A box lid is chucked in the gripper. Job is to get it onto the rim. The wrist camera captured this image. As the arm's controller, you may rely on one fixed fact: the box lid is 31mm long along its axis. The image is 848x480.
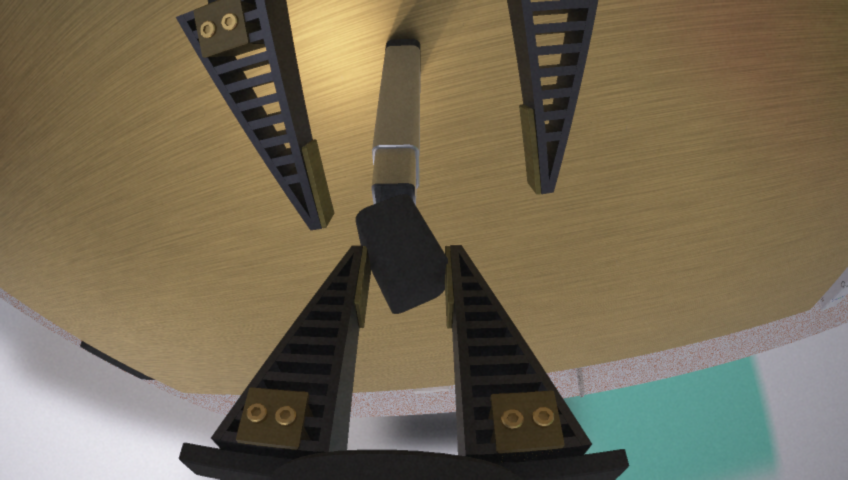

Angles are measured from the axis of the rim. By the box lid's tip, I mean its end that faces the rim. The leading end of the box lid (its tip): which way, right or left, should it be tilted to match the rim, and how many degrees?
Right, 26°
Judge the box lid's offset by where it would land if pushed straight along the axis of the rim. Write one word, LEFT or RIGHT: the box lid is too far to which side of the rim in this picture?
LEFT
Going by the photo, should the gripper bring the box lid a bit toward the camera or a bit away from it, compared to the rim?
A bit away from the camera, 3.8 mm.
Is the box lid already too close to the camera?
Yes
